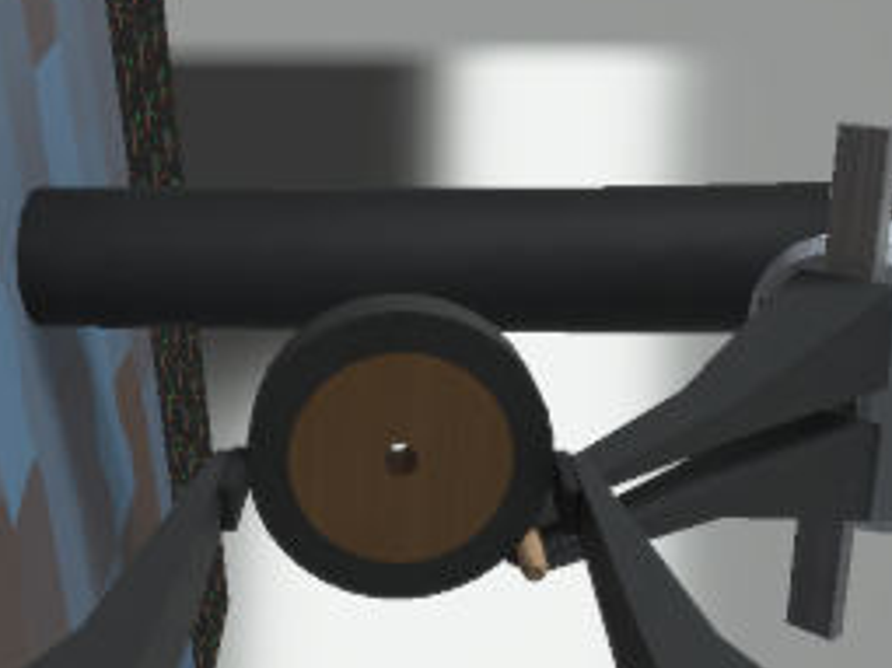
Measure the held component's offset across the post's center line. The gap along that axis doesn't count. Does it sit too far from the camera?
No.
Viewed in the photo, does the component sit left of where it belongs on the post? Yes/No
Yes
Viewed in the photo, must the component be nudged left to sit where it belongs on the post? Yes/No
No
